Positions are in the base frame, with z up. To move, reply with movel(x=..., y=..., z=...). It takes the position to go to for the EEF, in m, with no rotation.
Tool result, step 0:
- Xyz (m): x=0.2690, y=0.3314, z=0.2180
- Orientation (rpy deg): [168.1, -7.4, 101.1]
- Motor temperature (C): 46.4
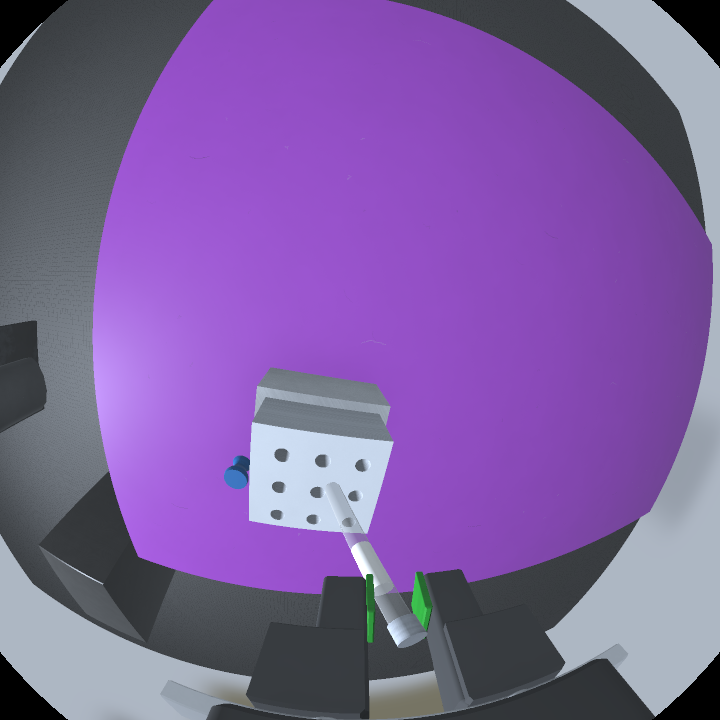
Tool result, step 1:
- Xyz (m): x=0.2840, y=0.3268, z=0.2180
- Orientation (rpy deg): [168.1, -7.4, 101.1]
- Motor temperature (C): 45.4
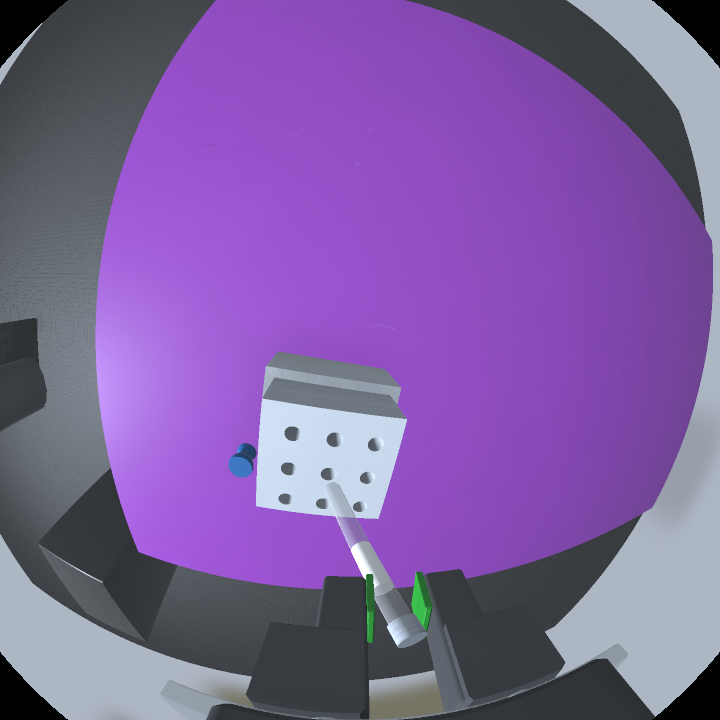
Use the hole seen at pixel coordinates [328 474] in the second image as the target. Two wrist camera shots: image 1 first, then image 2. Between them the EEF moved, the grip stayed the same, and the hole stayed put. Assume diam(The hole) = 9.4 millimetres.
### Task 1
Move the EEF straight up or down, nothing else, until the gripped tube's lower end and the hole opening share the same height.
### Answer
movel(x=0.2840, y=0.3268, z=0.1935)
